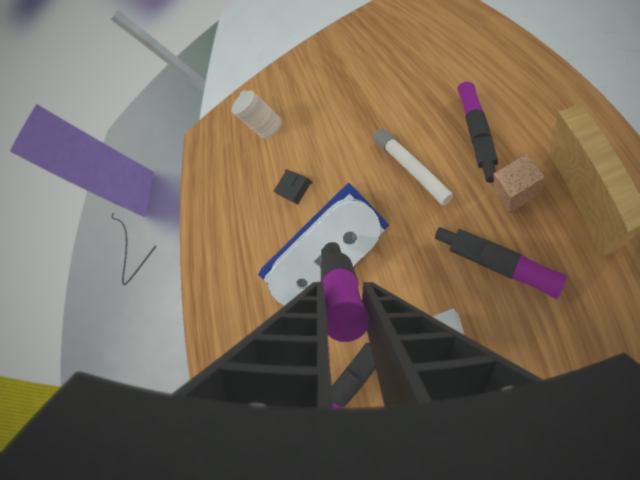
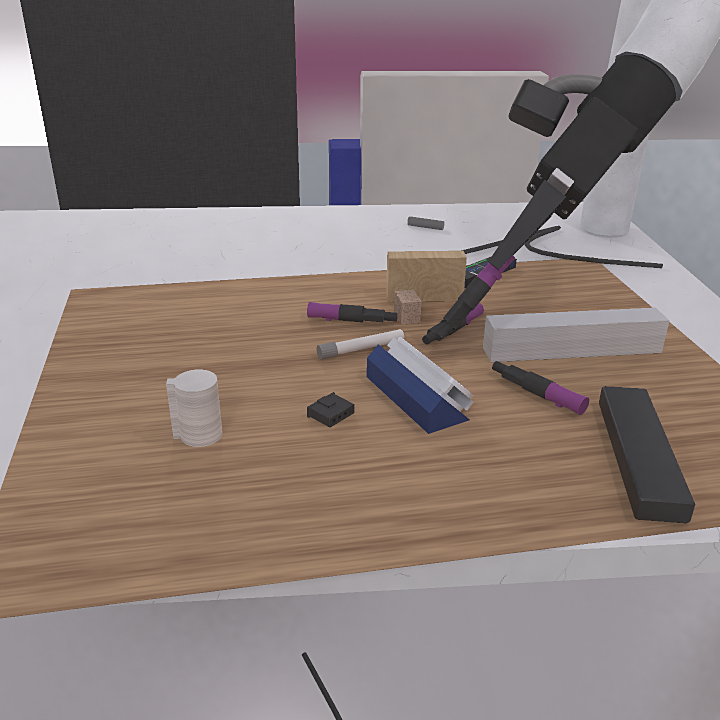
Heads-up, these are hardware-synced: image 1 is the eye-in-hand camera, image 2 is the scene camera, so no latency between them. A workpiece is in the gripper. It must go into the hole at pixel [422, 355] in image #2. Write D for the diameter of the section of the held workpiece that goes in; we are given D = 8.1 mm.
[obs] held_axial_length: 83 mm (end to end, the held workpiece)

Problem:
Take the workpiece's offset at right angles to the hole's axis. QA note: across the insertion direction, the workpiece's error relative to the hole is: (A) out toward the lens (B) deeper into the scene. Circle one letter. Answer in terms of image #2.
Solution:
A
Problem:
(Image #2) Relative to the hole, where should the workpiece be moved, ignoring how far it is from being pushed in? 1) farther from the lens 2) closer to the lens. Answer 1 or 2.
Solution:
1
